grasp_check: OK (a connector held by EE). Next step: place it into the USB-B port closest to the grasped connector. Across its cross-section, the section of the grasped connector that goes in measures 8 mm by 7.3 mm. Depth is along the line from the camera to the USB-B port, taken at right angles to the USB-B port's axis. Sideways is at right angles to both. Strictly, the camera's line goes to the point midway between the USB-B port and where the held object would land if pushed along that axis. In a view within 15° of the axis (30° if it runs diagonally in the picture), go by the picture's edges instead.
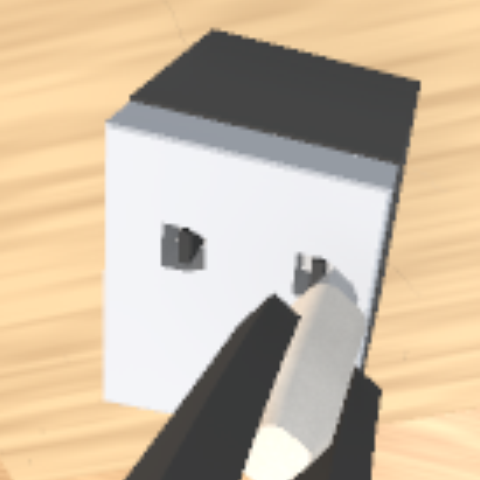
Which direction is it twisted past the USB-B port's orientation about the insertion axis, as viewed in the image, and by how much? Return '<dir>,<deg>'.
clockwise,35

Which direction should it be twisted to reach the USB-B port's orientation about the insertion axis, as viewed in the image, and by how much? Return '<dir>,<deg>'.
counterclockwise,35

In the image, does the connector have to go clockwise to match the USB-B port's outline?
No.

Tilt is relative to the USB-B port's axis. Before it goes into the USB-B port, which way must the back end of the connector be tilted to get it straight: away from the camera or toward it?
The back end must be tilted 2° toward the camera.

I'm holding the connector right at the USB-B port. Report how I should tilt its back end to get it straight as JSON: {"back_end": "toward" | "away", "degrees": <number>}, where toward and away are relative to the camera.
{"back_end": "toward", "degrees": 2}

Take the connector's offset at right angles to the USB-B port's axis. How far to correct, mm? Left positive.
4 mm

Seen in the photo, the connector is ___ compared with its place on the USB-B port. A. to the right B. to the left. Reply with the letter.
A

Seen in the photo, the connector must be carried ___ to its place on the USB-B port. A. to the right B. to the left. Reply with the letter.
B
